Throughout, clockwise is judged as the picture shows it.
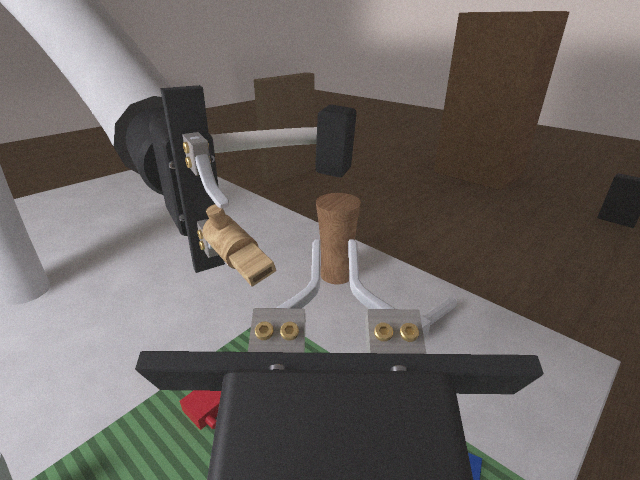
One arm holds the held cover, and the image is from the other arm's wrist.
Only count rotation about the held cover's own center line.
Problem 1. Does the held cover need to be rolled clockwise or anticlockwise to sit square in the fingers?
clockwise
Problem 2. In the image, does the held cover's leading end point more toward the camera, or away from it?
toward
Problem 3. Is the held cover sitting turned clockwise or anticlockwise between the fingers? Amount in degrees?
anticlockwise, 14°
